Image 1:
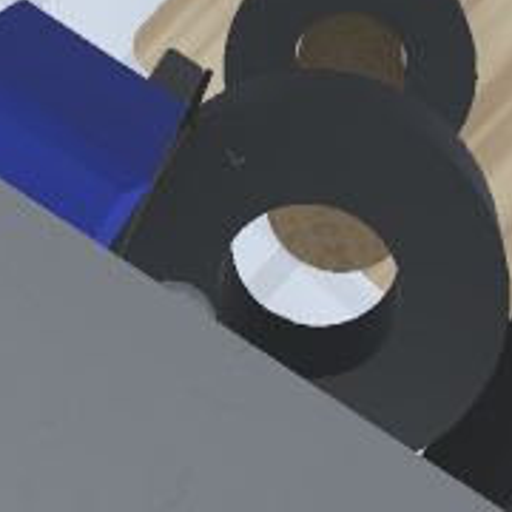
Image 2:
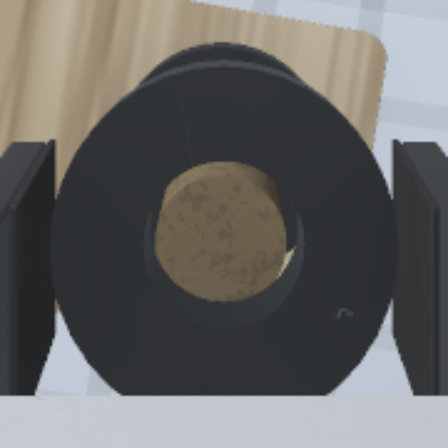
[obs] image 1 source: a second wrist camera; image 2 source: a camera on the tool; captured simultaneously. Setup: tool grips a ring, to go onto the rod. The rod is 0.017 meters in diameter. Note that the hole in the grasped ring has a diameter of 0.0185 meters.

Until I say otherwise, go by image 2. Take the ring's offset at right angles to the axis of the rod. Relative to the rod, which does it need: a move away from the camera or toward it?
away
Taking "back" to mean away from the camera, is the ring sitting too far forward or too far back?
too far forward
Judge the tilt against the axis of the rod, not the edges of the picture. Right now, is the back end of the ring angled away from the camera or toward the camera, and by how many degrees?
Toward the camera, 2 degrees
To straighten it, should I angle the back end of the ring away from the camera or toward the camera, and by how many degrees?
Away from the camera, 2 degrees
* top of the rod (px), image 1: [339, 200]
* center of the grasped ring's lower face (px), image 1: [315, 245]
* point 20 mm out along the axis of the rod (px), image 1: [333, 286]
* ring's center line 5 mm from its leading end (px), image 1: [312, 268]
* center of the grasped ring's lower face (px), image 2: [224, 223]
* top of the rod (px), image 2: [220, 242]
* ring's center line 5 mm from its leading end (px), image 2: [224, 234]
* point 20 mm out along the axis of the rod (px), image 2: [220, 296]
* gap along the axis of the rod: 5 mm
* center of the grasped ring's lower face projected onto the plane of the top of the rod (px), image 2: [224, 212]
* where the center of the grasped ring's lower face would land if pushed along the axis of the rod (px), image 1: [318, 224]
